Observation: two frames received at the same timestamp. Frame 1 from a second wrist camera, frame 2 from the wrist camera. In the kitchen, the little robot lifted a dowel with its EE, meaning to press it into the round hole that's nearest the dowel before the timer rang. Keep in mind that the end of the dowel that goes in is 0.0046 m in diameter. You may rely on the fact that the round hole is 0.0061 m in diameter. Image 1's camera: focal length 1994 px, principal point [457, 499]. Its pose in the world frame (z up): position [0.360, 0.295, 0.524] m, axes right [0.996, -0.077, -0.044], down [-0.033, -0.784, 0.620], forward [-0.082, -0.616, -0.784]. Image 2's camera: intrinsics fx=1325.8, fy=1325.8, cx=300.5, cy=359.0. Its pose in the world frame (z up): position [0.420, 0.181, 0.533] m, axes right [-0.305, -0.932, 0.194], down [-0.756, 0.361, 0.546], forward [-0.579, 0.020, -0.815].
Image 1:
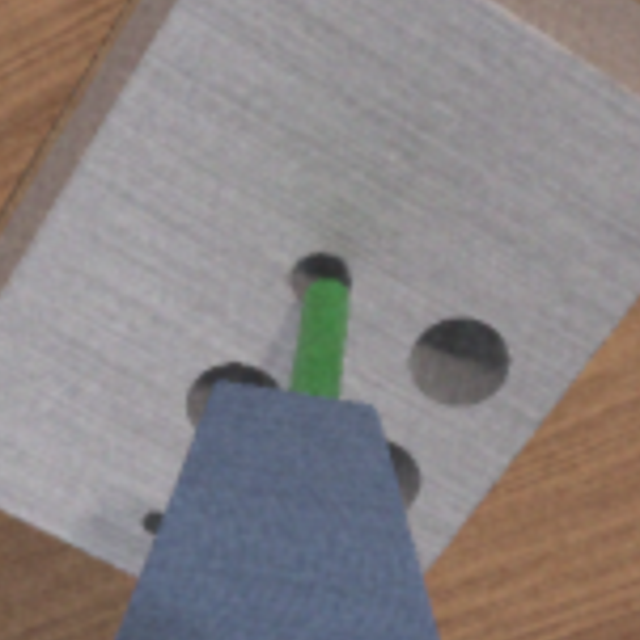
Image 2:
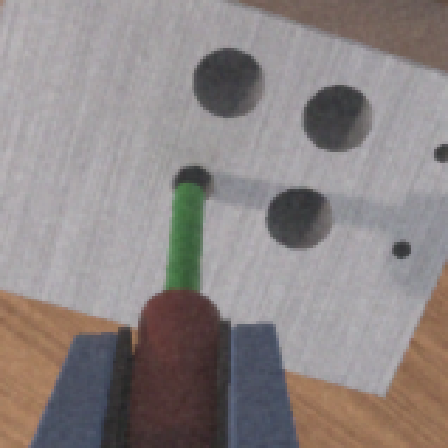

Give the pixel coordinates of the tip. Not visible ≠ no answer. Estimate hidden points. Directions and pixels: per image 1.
[327, 300]
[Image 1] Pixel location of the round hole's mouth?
[321, 283]
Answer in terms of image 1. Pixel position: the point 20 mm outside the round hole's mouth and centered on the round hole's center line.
[318, 374]
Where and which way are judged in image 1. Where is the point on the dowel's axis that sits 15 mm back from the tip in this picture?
[317, 368]
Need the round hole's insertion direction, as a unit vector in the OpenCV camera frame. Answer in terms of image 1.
[-0.04, -0.51, 0.86]
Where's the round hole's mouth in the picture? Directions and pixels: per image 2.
[193, 186]
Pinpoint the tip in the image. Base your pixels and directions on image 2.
[188, 197]
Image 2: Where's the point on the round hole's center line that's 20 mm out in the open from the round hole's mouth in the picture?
[190, 245]
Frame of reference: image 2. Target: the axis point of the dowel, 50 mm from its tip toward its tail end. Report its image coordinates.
[176, 395]
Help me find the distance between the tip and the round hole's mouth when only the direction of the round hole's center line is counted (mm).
5.1 mm
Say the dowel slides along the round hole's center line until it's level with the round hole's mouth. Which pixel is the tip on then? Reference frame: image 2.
[189, 183]
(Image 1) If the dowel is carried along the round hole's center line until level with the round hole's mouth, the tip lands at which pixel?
[327, 279]
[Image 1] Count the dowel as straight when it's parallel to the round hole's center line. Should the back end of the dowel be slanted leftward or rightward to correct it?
It should be slanted rightward.
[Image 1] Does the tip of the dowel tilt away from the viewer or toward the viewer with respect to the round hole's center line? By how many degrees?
Away, 0.6°
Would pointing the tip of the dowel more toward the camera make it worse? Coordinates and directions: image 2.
Yes
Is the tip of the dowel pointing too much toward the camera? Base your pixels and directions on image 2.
Yes
